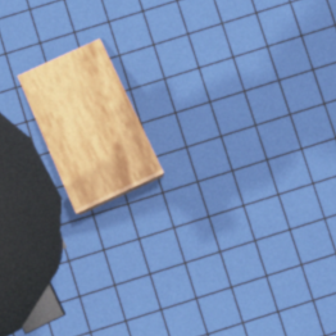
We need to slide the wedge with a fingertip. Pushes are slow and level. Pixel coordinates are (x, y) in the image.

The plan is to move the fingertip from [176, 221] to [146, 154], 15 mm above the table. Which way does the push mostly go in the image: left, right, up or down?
up

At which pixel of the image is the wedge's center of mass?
[98, 143]

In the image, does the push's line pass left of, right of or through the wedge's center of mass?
Right of it

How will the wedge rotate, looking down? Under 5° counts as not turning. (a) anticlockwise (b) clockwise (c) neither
a
